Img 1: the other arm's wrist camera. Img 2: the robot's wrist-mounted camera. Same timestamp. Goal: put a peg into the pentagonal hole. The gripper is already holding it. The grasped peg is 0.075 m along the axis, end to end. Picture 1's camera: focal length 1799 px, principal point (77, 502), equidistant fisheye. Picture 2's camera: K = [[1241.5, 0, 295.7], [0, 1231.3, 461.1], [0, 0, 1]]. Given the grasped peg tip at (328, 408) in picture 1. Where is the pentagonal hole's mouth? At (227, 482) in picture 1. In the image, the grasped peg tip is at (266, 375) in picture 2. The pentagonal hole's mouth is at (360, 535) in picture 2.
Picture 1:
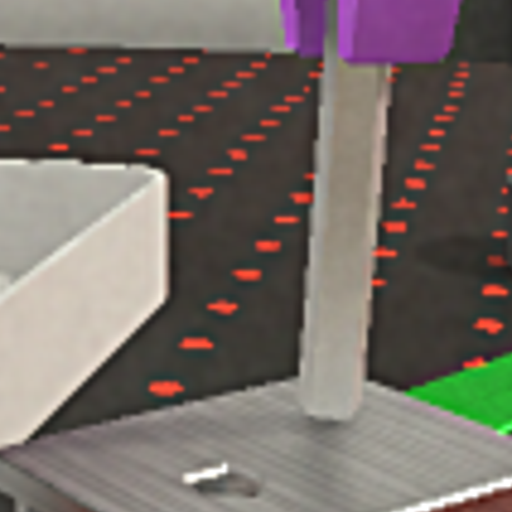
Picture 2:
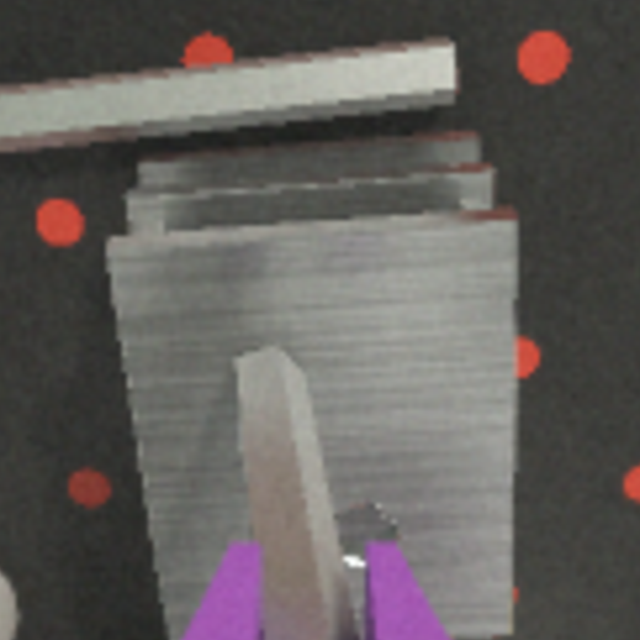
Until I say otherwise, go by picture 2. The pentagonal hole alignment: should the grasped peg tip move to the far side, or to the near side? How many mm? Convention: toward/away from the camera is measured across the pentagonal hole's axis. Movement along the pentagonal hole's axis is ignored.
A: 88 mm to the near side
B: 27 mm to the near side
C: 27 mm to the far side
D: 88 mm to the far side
C
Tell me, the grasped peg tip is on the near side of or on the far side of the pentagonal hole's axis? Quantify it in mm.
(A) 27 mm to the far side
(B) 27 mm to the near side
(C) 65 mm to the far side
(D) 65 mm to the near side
B
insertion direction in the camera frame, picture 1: [0.01, 0.93, 0.37]
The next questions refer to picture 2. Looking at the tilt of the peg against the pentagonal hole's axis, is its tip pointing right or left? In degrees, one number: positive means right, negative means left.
-4.9
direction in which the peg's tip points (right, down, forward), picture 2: [-0.09, -0.50, 0.86]
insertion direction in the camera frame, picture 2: [0.00, -0.50, 0.87]
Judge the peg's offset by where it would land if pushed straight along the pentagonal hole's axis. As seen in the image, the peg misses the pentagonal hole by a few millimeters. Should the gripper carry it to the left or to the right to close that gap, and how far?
To the right, 12 mm
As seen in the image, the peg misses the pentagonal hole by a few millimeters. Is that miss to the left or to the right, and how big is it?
To the left, 12 mm
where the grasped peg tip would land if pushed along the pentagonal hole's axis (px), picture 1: (328, 421)
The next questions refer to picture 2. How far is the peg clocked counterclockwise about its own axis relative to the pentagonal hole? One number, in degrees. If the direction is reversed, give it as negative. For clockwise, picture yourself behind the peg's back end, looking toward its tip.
-4.3
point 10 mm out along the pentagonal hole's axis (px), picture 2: (364, 576)
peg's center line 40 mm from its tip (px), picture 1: (351, 145)
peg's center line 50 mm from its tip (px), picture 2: (299, 600)
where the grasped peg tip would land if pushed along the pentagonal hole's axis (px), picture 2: (266, 369)
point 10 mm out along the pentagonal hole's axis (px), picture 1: (229, 412)
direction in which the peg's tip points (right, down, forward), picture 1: [-0.03, 0.90, 0.44]
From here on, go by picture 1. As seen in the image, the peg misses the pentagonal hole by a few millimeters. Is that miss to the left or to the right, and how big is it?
To the right, 14 mm
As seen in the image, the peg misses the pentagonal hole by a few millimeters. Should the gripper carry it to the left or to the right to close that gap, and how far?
To the left, 14 mm
